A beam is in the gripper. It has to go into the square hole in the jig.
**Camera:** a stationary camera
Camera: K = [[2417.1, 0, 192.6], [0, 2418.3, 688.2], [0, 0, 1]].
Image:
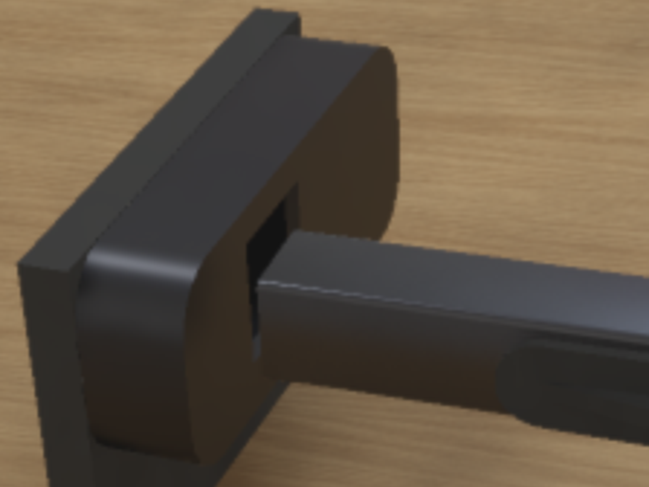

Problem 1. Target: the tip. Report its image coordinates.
[279, 303]
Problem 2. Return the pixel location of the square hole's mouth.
[275, 271]
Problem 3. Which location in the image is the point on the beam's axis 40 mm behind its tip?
[496, 334]
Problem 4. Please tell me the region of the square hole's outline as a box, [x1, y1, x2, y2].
[250, 194, 299, 347]
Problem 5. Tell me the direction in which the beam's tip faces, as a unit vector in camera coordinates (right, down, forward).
[-0.92, -0.19, 0.33]
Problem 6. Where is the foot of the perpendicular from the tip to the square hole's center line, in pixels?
[329, 279]
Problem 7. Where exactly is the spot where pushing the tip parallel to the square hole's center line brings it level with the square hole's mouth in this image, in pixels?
[223, 294]
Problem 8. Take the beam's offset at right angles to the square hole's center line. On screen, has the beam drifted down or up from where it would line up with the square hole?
Down
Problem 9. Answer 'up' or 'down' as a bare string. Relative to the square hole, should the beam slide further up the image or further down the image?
up
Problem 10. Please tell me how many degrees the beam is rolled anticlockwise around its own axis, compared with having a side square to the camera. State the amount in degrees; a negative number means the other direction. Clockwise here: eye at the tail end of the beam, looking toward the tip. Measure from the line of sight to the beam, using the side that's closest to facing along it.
33
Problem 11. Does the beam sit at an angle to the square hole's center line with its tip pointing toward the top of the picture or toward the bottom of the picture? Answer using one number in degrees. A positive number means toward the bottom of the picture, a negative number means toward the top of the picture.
1
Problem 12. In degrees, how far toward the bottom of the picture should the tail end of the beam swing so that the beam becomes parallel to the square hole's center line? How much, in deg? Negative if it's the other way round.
1
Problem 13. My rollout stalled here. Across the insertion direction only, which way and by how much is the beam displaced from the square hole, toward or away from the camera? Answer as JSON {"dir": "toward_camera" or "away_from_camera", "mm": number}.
{"dir": "toward_camera", "mm": 24.0}
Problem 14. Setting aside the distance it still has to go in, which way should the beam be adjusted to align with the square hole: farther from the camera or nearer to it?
Farther
